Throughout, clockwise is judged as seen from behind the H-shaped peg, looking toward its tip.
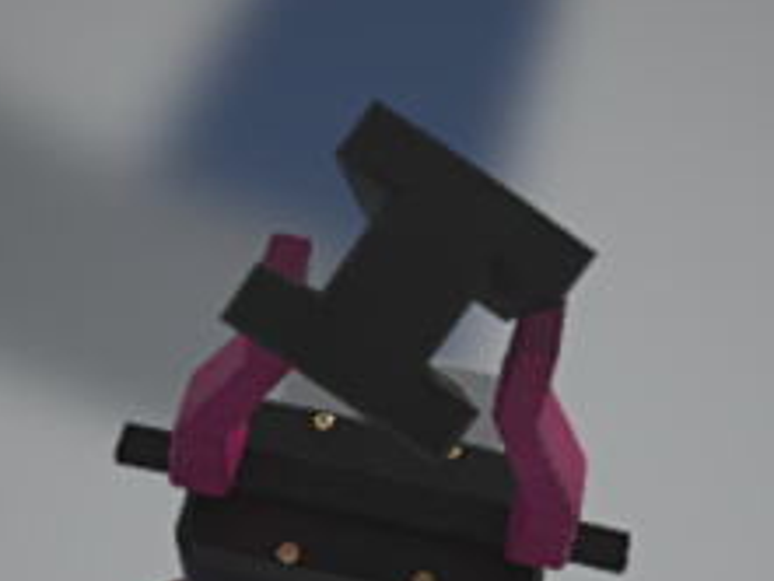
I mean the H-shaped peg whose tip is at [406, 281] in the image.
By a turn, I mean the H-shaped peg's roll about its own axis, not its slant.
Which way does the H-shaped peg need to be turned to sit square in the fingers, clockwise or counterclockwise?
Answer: Clockwise
